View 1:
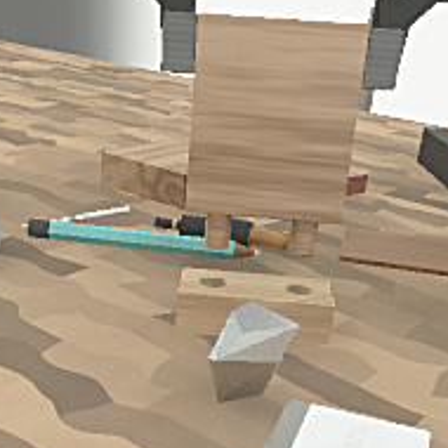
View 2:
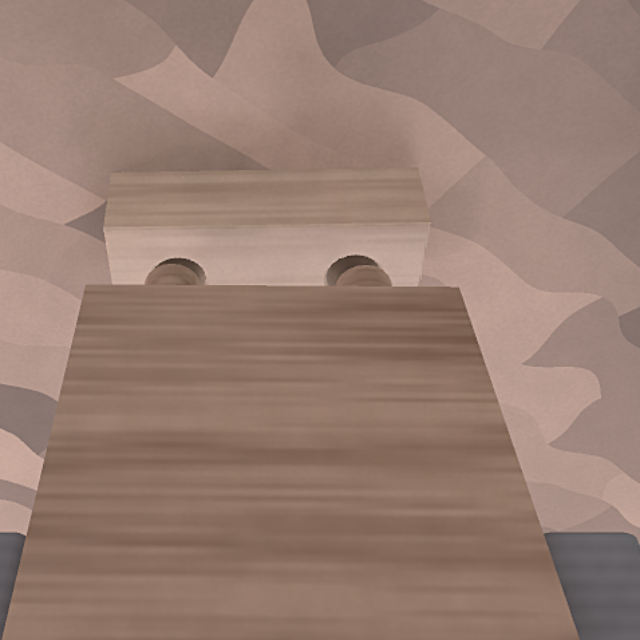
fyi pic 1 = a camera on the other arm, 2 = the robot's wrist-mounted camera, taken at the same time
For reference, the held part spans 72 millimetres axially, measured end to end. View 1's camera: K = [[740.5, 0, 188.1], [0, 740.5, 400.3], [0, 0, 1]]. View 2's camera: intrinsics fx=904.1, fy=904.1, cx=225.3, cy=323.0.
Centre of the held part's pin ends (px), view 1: [258, 250]
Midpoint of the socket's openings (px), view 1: [256, 285]
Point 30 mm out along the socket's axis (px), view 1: [265, 199]
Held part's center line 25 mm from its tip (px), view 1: [266, 176]
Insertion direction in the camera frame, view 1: [-0.06, 0.85, 0.52]
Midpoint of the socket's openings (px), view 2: [266, 278]
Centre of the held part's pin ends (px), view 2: [267, 285]
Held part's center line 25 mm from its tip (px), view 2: [272, 391]
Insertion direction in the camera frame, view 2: [0.00, -0.72, 0.69]
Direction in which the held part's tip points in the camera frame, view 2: [0.01, -0.60, 0.80]
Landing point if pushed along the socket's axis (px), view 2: [266, 244]
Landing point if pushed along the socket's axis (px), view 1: [255, 277]

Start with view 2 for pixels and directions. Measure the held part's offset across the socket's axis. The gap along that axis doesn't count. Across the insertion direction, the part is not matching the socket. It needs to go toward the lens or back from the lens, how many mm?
Back from the lens, 7.6 mm.

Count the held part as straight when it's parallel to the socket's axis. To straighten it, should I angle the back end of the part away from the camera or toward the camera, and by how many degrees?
Away from the camera, 9 degrees

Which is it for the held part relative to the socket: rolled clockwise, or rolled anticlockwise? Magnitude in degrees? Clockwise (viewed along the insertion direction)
Clockwise, 1°

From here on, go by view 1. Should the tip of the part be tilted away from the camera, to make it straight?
Yes
